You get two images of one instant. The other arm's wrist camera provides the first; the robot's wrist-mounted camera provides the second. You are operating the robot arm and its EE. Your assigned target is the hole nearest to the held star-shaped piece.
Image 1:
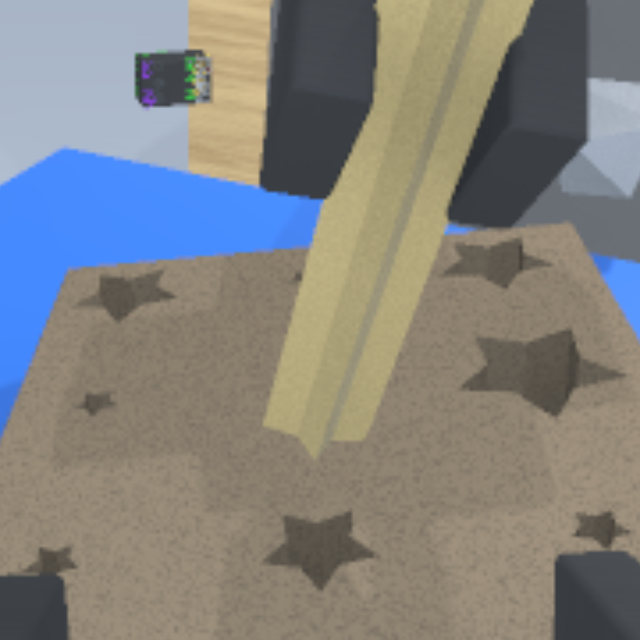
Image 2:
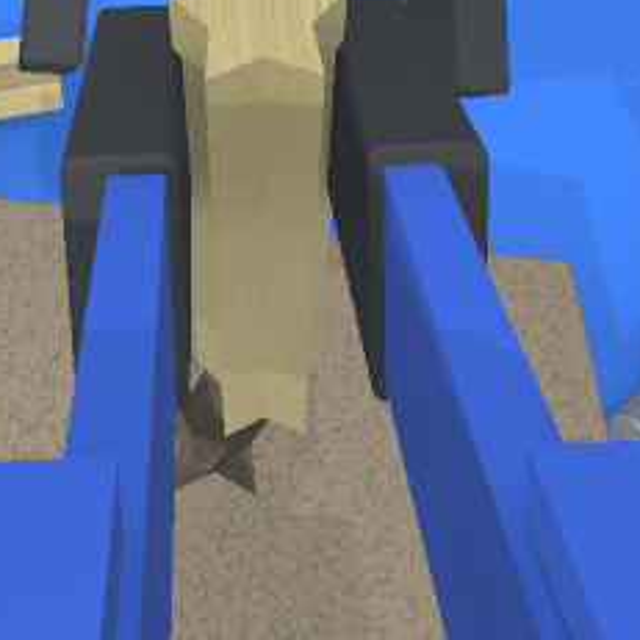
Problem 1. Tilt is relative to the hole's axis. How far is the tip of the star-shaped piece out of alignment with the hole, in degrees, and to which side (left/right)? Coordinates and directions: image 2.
17 degrees, right

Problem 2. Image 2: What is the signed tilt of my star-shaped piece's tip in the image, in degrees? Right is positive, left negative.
17°

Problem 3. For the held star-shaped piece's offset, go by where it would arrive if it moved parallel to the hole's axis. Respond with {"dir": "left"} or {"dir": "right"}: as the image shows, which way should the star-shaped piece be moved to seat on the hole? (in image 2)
{"dir": "right"}

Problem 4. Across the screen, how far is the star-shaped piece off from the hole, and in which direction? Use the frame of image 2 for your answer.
1.2 mm to the left

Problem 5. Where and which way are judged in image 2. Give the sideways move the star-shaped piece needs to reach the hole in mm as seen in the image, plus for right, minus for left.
+1.2 mm

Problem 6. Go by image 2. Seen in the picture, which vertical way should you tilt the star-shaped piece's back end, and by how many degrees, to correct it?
Down, 9°

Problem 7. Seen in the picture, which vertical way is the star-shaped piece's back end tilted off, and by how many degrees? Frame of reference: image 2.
Up, 9°

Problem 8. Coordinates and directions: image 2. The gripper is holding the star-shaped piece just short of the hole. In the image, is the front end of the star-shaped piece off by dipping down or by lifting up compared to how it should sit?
down
